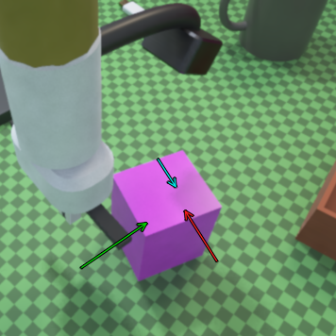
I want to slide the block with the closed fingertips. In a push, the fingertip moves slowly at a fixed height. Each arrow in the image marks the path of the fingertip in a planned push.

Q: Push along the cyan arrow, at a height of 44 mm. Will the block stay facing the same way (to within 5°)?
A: No.
